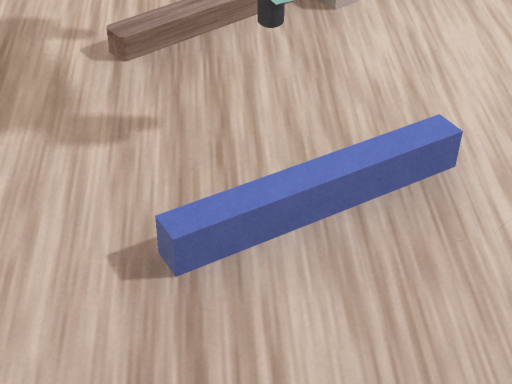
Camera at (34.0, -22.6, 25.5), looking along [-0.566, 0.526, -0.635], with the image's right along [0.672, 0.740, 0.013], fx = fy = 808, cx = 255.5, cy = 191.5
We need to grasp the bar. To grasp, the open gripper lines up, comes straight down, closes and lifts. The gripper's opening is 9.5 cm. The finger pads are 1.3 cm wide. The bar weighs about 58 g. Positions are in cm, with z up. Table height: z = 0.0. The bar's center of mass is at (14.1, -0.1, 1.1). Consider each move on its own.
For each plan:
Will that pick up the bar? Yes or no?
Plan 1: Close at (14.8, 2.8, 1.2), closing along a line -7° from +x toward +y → Yes
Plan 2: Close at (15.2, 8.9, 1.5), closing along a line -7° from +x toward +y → No
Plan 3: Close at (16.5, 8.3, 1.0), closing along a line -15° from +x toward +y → No
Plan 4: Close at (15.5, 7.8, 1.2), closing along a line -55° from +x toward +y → No
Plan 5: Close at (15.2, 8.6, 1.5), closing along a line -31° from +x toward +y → No
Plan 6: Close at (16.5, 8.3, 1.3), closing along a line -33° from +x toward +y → No
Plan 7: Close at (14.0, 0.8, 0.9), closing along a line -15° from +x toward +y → Yes
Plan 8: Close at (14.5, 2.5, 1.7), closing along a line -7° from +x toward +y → Yes
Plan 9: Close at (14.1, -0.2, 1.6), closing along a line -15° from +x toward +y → Yes
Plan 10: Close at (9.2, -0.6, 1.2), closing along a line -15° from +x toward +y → No
